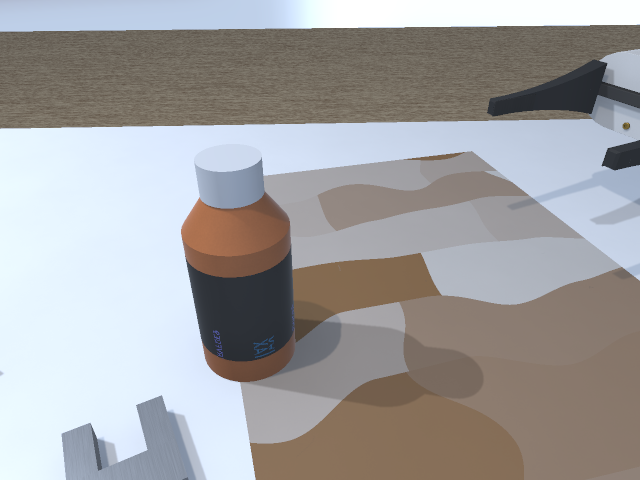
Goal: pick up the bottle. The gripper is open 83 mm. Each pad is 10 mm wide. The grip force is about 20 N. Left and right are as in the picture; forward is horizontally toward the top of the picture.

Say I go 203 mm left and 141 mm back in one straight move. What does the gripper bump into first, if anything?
The bottle
